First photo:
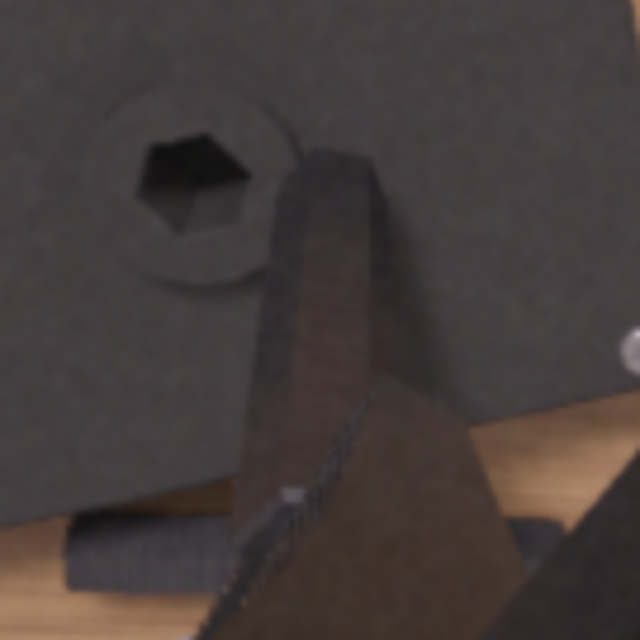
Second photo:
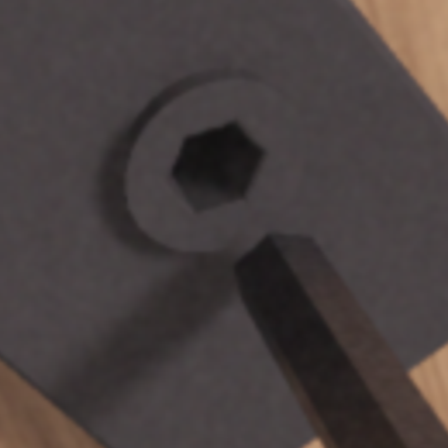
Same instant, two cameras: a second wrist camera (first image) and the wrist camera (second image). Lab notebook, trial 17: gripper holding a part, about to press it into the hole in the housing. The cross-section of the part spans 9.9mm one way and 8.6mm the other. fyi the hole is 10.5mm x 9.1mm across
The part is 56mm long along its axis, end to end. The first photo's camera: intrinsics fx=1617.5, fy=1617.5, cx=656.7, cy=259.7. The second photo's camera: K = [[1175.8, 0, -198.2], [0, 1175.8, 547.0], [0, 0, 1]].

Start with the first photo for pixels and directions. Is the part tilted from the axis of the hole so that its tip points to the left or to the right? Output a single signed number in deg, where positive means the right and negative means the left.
-3

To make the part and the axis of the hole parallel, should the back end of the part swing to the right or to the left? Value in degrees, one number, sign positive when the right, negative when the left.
-3

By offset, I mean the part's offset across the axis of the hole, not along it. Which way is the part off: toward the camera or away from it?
Toward the camera, 4.4 mm.

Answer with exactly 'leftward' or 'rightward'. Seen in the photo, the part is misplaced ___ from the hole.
rightward

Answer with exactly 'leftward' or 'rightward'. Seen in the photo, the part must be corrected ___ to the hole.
leftward

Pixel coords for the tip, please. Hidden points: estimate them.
(334, 193)

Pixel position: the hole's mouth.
(194, 187)

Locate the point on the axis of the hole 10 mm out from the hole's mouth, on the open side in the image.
(177, 231)

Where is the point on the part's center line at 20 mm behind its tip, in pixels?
(328, 292)

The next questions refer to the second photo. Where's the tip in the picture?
(274, 267)

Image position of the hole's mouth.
(215, 169)

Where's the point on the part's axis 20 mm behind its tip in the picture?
(334, 363)

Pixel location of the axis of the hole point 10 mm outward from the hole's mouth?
(240, 206)

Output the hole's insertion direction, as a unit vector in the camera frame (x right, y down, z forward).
[0.01, -0.63, 0.78]

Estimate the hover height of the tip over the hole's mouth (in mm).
3.1

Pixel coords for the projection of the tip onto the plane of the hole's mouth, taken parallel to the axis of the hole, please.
(266, 254)

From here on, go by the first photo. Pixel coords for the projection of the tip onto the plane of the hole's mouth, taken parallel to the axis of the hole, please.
(336, 180)
